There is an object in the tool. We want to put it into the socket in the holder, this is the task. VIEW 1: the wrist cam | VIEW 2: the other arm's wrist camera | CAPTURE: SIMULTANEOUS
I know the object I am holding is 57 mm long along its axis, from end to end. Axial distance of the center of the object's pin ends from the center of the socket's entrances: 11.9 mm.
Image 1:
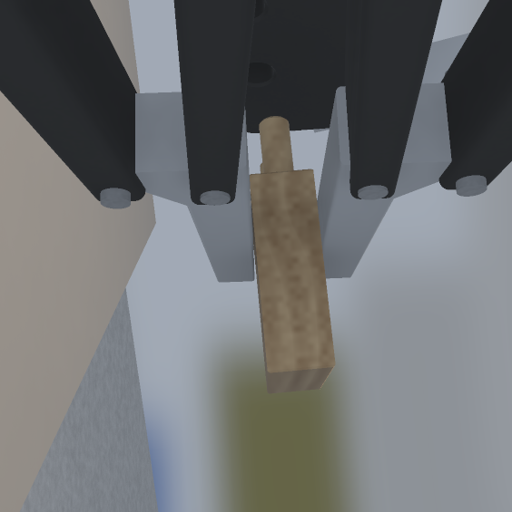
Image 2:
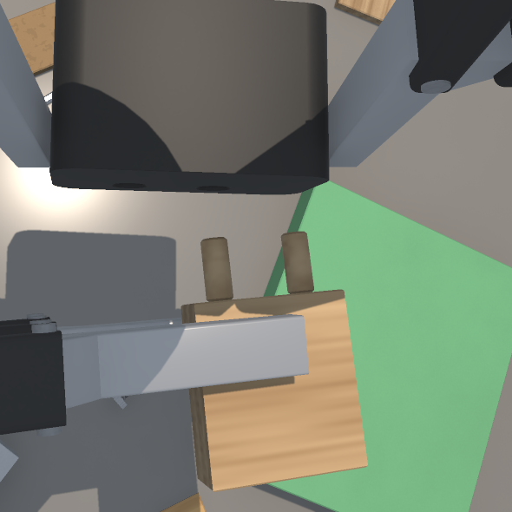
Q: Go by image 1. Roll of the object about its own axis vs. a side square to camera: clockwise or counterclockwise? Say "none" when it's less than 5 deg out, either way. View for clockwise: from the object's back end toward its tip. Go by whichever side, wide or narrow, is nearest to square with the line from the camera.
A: none
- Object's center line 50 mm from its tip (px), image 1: [294, 352]
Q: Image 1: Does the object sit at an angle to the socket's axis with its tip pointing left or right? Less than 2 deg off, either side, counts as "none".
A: Left
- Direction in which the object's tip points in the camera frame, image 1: [-0.09, -0.98, 0.20]
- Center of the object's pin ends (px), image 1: [273, 143]
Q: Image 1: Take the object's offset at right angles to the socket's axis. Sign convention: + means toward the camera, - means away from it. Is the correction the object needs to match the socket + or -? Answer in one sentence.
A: The correction is +.
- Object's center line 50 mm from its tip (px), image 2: [278, 444]
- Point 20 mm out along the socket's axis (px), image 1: [253, 125]
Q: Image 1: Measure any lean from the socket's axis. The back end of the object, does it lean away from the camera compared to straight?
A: Yes
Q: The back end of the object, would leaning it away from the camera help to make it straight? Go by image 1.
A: No
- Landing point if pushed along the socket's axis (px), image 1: [271, 100]
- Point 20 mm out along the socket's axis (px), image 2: [170, 267]
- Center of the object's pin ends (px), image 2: [254, 235]
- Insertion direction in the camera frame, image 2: [0.01, -0.99, 0.13]
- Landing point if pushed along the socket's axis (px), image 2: [254, 188]
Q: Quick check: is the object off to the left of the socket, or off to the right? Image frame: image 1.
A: It's off to the right.
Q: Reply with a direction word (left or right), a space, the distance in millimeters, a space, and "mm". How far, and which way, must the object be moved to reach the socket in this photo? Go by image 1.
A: left 4.1 mm
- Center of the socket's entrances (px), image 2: [171, 187]
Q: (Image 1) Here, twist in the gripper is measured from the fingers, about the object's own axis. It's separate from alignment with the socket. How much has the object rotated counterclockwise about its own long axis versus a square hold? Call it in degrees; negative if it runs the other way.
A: 0
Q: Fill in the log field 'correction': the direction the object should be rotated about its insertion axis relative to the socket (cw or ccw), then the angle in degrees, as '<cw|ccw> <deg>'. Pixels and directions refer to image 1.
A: ccw 5
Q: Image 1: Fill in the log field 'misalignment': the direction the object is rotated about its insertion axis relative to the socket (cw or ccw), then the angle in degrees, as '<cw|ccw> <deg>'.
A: cw 5
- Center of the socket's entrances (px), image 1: [251, 44]
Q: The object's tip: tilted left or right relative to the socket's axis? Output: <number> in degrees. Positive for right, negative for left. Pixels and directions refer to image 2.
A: -6
